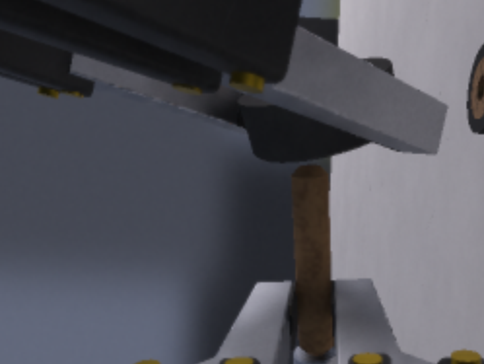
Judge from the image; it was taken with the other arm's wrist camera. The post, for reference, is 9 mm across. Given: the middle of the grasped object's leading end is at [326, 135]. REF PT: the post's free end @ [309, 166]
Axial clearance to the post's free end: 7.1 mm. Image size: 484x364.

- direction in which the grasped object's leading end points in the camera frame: [0.24, 0.88, 0.41]
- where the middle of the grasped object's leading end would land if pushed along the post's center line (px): [327, 165]
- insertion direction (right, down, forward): [0.04, 0.95, 0.30]
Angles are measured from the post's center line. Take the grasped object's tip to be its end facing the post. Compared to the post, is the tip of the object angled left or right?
Right.
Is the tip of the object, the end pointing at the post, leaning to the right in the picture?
Yes
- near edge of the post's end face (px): [309, 168]
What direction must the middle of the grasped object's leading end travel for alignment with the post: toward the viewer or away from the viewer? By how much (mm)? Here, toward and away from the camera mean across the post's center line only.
Unclear from this view: somewhere between 8 mm toward and 3 mm away. A closer look or another angle would help.
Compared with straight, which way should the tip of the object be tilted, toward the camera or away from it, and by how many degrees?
Toward the camera, 8.0°
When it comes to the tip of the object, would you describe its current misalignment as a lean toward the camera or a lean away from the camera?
Away
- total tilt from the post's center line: 13.9°
